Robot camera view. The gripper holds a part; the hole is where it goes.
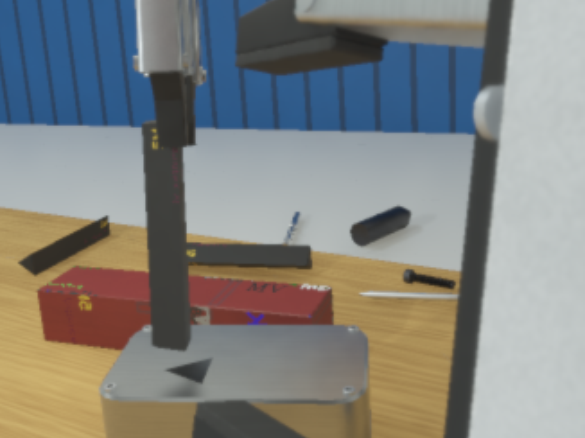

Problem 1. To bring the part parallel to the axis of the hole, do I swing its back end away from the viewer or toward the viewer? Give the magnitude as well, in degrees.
Toward, 11°
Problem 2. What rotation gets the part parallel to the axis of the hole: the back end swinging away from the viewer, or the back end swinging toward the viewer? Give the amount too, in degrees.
Toward, 11°
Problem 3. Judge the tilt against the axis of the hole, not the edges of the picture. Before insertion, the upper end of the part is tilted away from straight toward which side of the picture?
Right
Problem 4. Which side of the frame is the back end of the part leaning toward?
Right
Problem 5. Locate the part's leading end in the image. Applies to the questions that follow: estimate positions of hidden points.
(176, 347)
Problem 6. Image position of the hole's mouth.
(192, 370)
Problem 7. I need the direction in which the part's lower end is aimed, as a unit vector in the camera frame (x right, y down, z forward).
[0.04, 1.00, 0.04]
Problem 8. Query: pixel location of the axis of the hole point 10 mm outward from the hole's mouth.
(190, 343)
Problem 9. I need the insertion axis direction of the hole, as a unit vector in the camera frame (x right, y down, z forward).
[0.07, 0.97, 0.24]
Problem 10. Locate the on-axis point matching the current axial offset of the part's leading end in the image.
(190, 347)
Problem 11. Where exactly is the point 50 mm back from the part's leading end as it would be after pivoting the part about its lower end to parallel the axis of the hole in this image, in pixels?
(162, 208)
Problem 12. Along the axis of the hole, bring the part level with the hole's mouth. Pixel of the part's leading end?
(179, 370)
